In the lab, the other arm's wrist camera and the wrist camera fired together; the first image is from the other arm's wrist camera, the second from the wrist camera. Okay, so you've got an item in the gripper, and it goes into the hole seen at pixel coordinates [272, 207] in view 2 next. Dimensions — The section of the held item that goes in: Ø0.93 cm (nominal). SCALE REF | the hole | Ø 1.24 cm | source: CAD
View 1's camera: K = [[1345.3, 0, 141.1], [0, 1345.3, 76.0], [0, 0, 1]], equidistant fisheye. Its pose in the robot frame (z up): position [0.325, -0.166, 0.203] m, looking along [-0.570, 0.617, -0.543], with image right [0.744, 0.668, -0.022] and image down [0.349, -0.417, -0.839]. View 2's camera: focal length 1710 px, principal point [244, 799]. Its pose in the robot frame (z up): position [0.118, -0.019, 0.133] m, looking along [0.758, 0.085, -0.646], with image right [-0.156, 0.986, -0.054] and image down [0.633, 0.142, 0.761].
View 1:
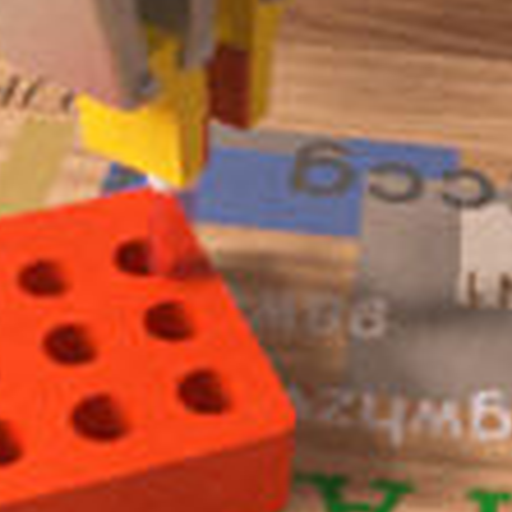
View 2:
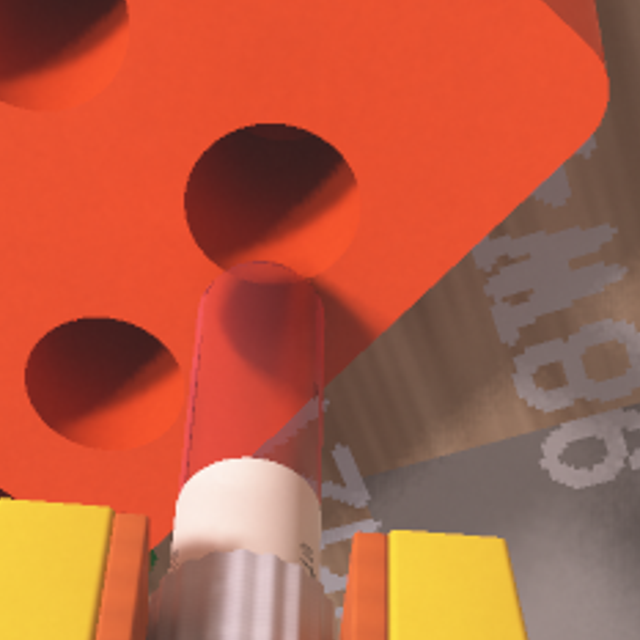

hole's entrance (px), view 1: [142, 257]
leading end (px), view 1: [173, 268]
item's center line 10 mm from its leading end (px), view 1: [173, 229]
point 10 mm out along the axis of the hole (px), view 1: [141, 219]
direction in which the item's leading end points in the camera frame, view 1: [0.02, 0.84, 0.54]
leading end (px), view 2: [261, 311]
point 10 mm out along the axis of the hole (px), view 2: [265, 288]
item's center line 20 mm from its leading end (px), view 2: [250, 488]
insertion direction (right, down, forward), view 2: [0.05, -0.76, 0.65]
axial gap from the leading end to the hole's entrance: 1 mm
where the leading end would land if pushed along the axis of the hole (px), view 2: [262, 304]
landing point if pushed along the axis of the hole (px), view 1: [173, 271]

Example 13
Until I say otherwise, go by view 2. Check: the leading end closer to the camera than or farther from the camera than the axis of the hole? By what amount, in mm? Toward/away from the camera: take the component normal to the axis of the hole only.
8 mm farther
